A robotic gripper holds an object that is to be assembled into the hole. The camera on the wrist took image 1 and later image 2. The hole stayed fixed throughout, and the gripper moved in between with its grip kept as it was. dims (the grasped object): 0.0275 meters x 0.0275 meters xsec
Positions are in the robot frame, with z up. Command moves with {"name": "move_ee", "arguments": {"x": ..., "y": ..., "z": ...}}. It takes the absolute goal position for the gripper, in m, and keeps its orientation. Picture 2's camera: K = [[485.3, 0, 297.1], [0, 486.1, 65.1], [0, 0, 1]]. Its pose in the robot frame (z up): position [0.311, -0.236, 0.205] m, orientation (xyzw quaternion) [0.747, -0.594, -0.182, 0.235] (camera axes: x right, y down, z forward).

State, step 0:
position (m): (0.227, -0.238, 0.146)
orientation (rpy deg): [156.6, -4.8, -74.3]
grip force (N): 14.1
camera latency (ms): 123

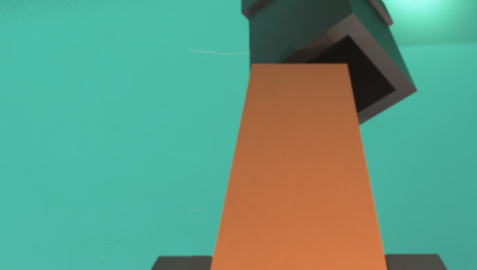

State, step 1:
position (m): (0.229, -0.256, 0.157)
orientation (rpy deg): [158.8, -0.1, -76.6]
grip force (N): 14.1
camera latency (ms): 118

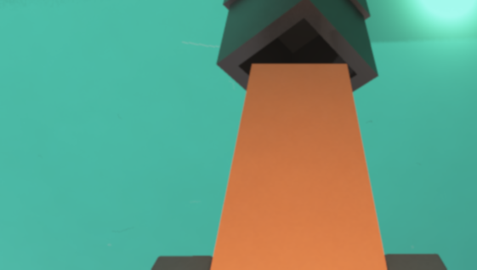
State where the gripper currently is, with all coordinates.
(0.229, -0.256, 0.157)
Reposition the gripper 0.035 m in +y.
{"name": "move_ee", "arguments": {"x": 0.229, "y": -0.221, "z": 0.157}}
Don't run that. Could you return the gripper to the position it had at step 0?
{"name": "move_ee", "arguments": {"x": 0.227, "y": -0.238, "z": 0.146}}
